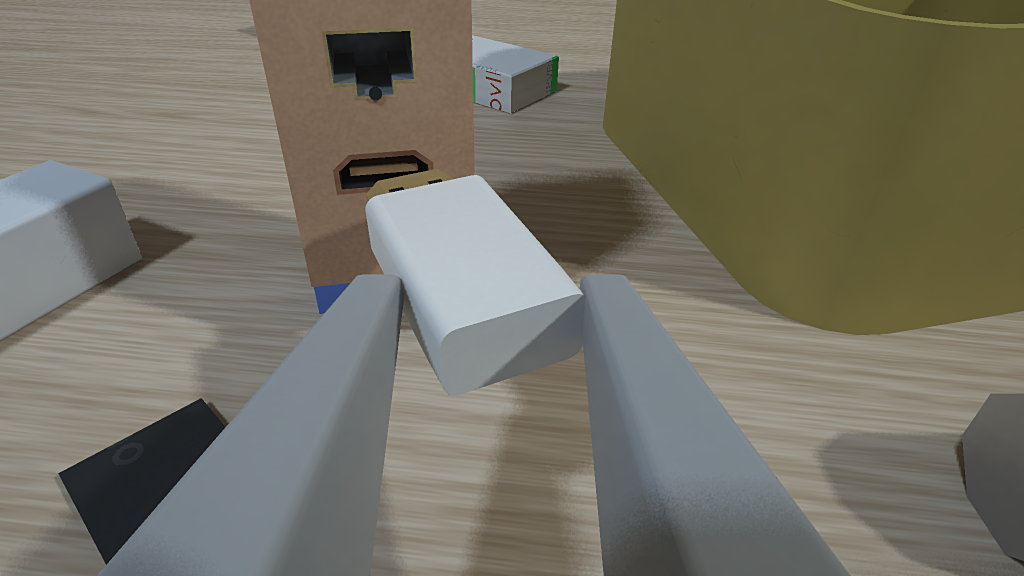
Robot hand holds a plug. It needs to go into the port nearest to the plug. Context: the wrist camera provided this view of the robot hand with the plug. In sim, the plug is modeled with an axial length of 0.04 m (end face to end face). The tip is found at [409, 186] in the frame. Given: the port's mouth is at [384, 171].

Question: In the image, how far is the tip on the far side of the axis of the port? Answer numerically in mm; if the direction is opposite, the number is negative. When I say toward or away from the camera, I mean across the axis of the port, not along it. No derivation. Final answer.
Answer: -0.5

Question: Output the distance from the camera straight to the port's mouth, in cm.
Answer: 11.0 cm

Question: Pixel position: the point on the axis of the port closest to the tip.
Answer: [386, 192]

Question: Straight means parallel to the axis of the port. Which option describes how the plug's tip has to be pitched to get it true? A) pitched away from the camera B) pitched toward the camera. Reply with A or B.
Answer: A

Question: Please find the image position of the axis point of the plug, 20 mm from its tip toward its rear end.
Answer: [453, 252]

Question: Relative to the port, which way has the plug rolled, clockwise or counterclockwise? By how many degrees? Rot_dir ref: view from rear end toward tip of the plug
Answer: counterclockwise, 0.9°

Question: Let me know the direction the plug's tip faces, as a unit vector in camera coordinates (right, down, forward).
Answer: [-0.41, -0.57, 0.71]

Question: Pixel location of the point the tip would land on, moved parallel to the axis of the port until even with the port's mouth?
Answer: [405, 166]

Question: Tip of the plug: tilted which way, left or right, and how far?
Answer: 12.5° to the left
